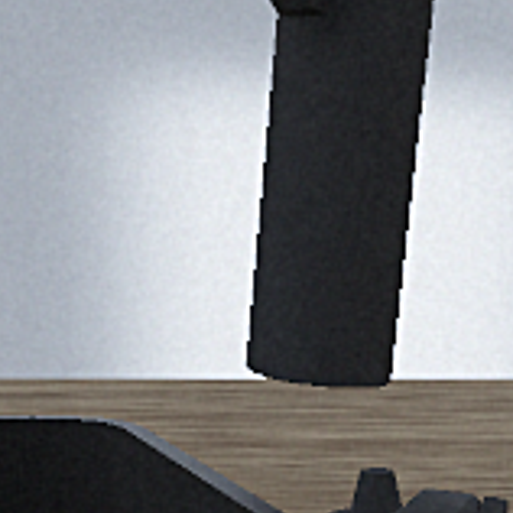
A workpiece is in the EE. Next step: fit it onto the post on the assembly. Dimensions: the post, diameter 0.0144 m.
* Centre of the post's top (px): (377, 470)
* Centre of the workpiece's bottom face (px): (318, 374)
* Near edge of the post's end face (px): (377, 474)
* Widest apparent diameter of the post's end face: 34 px
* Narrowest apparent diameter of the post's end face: 6 px
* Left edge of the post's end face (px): (359, 471)
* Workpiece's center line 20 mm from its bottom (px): (334, 220)
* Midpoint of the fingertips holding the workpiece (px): (341, 29)
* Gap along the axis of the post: 12 mm
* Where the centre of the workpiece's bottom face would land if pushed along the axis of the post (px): (319, 463)

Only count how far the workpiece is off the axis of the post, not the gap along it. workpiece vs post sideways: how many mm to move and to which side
7 mm, right

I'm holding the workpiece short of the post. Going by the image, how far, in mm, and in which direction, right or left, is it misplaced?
7 mm, left

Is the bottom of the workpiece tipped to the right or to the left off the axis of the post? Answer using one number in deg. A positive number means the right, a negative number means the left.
-6

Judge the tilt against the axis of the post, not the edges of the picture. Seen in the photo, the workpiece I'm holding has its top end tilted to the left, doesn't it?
No
